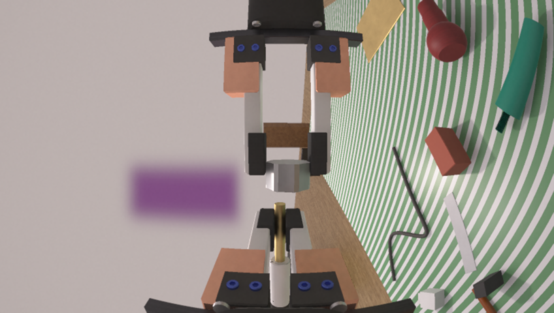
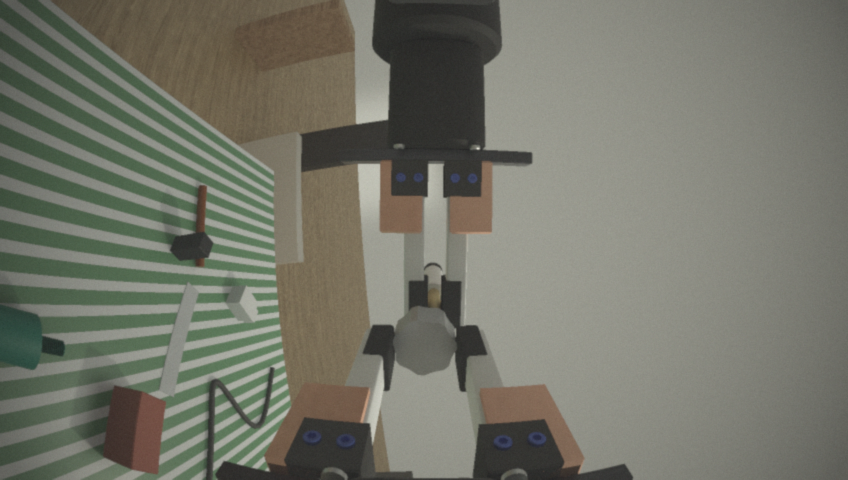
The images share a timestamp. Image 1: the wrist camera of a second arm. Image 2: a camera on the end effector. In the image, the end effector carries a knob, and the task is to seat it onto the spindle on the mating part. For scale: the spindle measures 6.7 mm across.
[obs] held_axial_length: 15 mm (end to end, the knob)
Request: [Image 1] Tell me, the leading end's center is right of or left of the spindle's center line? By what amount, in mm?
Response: 5 mm right
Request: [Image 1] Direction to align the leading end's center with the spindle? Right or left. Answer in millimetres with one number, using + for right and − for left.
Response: -5
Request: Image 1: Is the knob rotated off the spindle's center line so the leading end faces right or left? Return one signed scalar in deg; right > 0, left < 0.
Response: 0
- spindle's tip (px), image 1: [280, 203]
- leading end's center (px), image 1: [287, 187]
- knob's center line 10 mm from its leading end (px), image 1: [288, 170]
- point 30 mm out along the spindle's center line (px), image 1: [280, 153]
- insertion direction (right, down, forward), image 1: [0.00, 1.00, 0.09]
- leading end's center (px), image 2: [424, 332]
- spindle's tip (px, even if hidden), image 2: [434, 321]
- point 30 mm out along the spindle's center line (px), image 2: [436, 353]
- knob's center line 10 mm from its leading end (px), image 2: [424, 342]
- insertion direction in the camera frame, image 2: [0.00, -0.18, 0.98]
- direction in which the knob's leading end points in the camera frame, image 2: [0.00, -0.18, 0.98]
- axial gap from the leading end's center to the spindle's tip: 10 mm
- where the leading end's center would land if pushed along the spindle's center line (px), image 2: [425, 322]
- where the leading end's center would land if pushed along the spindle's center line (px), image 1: [287, 203]
